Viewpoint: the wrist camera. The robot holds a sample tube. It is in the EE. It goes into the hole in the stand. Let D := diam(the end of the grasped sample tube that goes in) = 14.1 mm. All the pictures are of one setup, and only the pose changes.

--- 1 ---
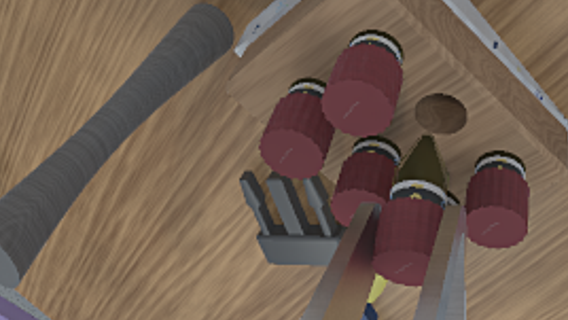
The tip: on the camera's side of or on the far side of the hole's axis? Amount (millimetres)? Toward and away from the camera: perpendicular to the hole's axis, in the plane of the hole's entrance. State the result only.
Far side, 2.1 mm

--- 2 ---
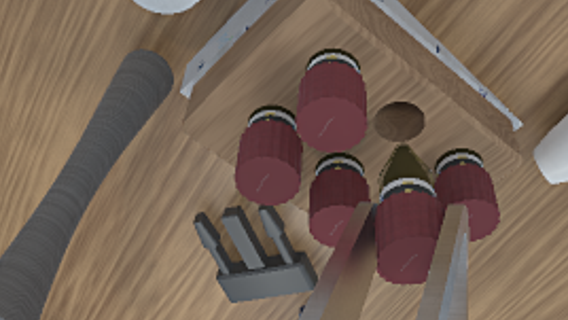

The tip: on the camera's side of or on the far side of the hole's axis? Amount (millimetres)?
0.0 mm

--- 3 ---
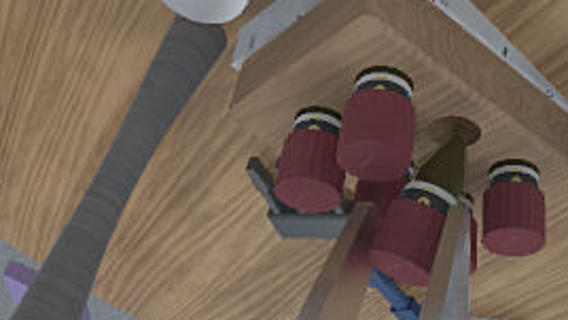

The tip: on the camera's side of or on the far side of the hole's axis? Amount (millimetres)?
Camera's side, 3.0 mm

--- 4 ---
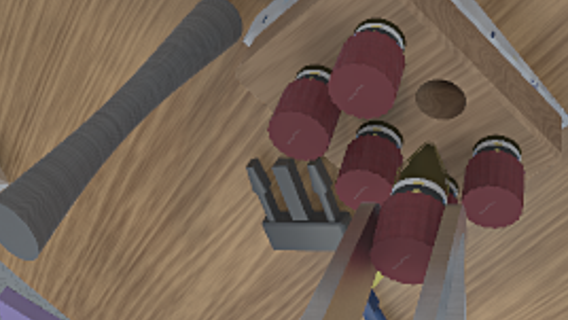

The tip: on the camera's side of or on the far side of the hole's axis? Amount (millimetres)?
Far side, 2.4 mm

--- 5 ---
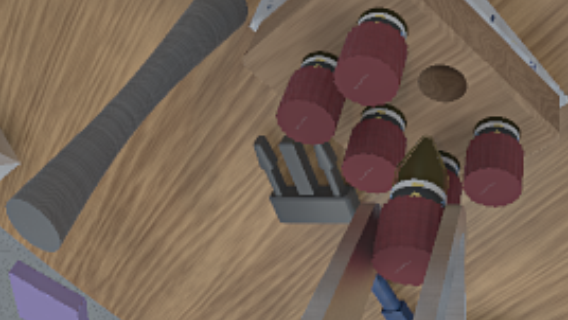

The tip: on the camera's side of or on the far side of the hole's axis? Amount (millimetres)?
Camera's side, 2.8 mm
